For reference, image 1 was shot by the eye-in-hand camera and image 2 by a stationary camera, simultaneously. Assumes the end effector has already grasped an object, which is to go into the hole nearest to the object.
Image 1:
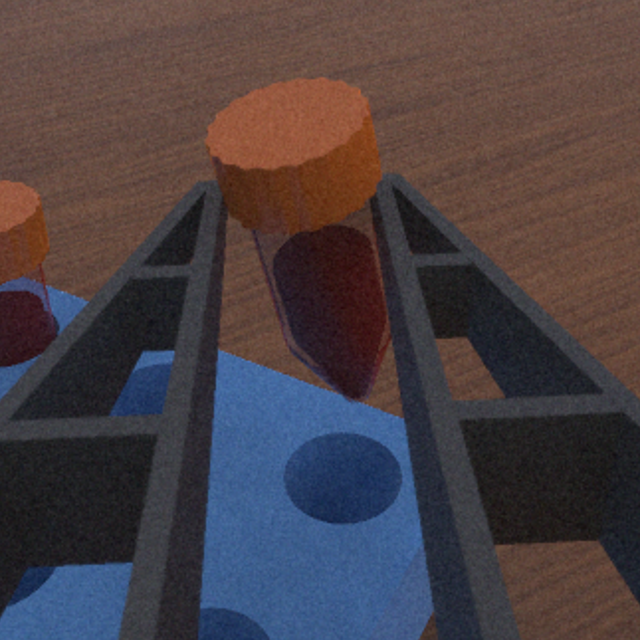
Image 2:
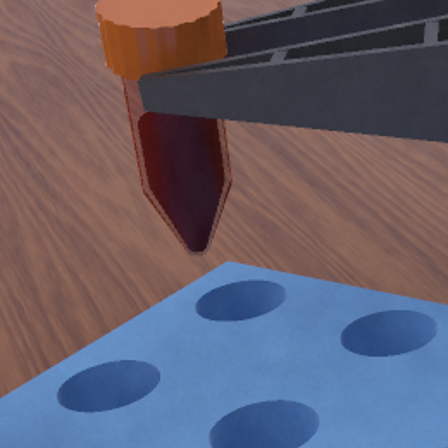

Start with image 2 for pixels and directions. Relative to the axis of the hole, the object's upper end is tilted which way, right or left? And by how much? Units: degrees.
right, 3°
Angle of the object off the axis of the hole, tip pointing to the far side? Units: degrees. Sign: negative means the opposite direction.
+11
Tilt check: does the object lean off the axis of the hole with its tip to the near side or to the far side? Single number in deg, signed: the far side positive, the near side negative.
+11
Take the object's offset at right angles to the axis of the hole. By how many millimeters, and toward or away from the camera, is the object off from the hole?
5.1 mm away from the camera.
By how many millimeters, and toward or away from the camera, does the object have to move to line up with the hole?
5.1 mm toward the camera.
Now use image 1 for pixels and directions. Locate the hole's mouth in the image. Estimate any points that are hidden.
(342, 475)
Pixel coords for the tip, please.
(357, 392)
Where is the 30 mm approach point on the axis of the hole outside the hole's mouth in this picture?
(340, 338)
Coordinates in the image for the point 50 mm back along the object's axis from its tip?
(296, 159)
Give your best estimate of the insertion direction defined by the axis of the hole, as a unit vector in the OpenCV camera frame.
[0.03, 0.88, 0.48]
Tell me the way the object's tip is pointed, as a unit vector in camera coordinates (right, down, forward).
[0.20, 0.80, 0.56]
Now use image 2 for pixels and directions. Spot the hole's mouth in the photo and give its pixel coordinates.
(241, 300)
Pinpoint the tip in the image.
(198, 250)
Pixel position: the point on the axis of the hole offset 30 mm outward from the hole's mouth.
(214, 172)
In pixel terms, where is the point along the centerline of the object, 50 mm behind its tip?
(163, 34)
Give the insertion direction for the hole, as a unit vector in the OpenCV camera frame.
[0.09, 0.85, 0.52]
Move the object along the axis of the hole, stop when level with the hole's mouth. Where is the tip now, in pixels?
(208, 296)
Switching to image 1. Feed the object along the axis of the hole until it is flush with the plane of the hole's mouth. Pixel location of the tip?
(357, 441)
